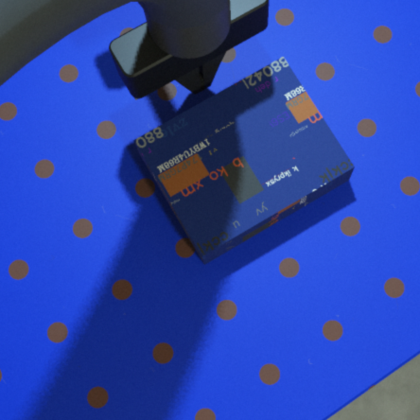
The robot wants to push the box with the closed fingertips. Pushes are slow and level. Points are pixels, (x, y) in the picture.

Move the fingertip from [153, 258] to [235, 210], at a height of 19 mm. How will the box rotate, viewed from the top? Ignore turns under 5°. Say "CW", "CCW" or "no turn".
CCW
